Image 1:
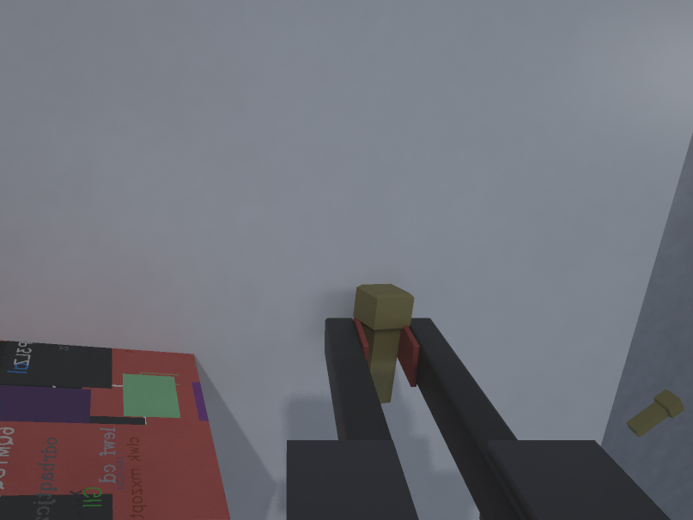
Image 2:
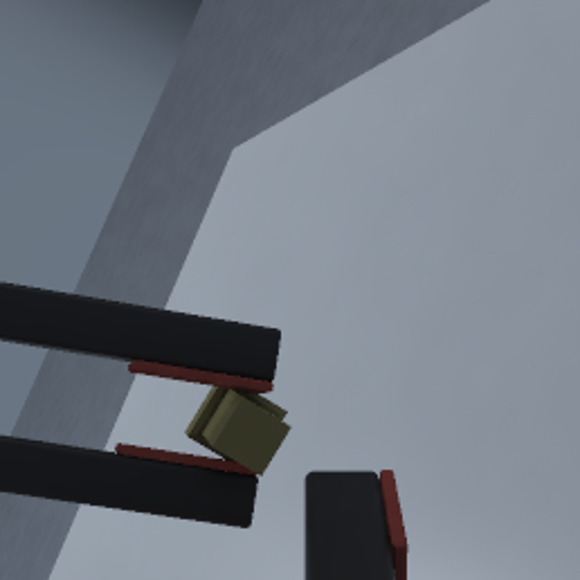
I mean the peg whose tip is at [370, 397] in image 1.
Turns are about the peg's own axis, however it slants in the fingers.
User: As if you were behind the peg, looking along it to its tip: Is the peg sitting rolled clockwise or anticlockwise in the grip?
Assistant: Anticlockwise
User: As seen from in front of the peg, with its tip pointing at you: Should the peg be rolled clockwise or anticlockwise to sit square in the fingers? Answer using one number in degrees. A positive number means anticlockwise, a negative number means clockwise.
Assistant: 22
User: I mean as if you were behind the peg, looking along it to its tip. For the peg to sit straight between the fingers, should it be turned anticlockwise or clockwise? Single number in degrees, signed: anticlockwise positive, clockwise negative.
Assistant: -22
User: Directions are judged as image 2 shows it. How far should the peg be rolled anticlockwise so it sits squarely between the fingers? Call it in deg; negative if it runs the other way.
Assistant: 22
